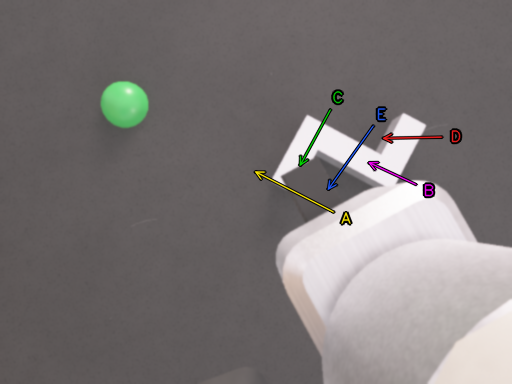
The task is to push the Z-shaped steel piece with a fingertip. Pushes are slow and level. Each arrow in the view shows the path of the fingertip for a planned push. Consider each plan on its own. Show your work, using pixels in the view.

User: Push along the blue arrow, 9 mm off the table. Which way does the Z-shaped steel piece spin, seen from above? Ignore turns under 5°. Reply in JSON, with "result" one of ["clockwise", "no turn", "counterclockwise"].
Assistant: Center of mass: (345, 154)
Path: (373, 125) to (328, 188)
Looking along the push, its line passes 5 mm left of the center of mass.
Pushing on the left turns it clockwise.
Answer: {"result": "clockwise"}

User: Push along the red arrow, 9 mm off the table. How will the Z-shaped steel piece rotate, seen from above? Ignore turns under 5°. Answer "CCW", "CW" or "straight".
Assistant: Center of mass: (345, 154)
Path: (441, 137) to (383, 138)
Looking along the push, its line passes 12 mm right of the center of mass.
Pushing on the right turns it counterclockwise.
Answer: CCW

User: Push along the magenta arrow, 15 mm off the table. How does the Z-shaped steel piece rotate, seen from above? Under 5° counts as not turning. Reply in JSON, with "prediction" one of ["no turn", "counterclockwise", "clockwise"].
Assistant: Center of mass: (345, 154)
Path: (416, 184) to (369, 162)
Looking along the push, its line passes 1 mm right of the center of mass.
That leaves almost no lever to turn it.
Answer: {"prediction": "no turn"}
